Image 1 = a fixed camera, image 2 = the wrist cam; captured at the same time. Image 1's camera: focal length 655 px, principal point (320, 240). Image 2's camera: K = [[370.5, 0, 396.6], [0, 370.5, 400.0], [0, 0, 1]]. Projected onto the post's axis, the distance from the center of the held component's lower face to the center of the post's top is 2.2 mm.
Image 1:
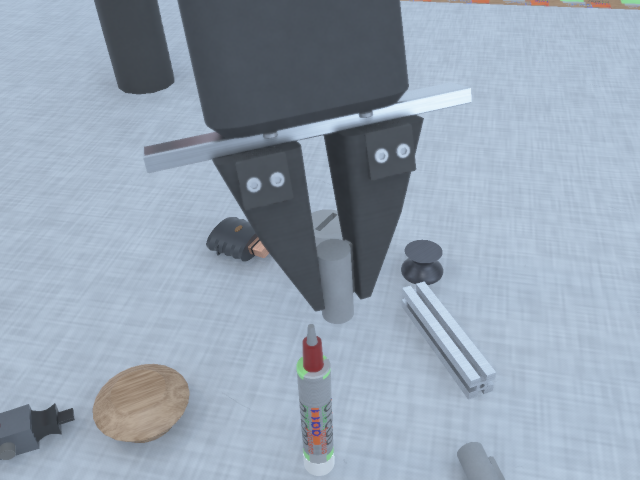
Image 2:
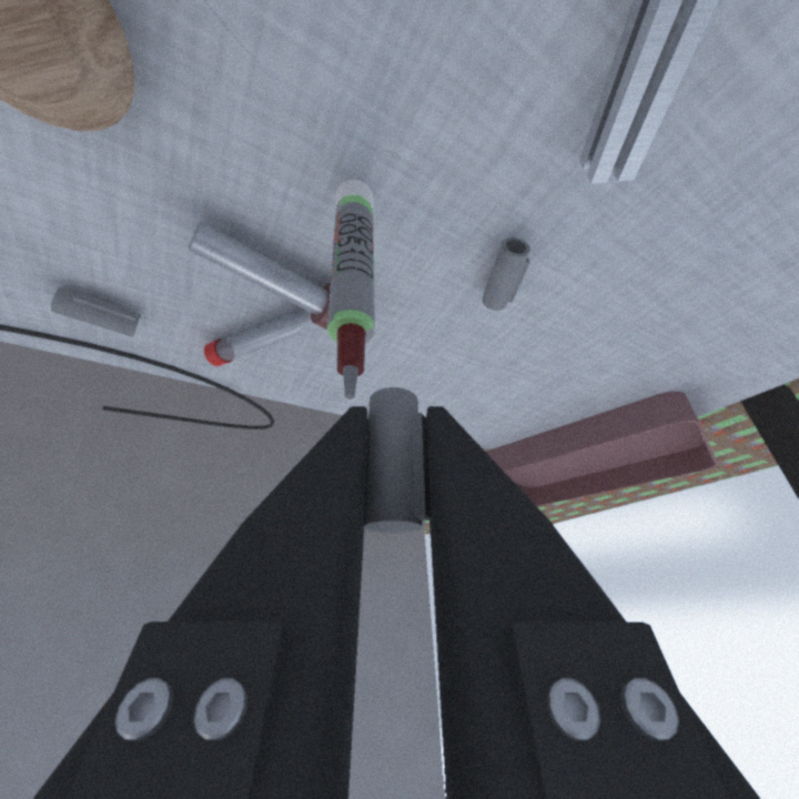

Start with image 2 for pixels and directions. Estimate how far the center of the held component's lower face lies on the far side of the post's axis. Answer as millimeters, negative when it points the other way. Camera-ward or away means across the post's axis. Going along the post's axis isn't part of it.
-2.1
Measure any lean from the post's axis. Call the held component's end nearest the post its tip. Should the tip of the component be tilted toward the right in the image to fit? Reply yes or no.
no
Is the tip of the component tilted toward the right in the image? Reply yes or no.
yes
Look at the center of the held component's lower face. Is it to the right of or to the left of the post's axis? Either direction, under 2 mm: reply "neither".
Right
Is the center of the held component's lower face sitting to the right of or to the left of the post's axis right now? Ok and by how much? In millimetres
Right, 11.9 mm
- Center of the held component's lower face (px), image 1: (338, 313)
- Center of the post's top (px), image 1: (311, 326)
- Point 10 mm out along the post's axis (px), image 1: (310, 307)
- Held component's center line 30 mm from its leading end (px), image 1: (333, 256)
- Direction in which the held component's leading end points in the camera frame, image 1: [0.08, 0.78, 0.62]
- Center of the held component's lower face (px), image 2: (393, 399)
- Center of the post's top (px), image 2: (349, 396)
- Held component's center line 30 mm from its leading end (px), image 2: (393, 512)
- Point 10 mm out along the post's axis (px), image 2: (349, 429)
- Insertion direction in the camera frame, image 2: [-0.04, -0.86, 0.50]
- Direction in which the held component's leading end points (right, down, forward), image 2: [0.00, -0.86, 0.50]
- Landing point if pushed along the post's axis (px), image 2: (393, 392)
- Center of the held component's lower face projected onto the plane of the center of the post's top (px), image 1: (338, 316)
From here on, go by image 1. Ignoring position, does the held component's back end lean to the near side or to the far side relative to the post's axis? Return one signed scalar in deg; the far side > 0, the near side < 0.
-1
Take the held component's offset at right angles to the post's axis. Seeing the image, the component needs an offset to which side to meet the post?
The left
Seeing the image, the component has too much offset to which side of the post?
The right
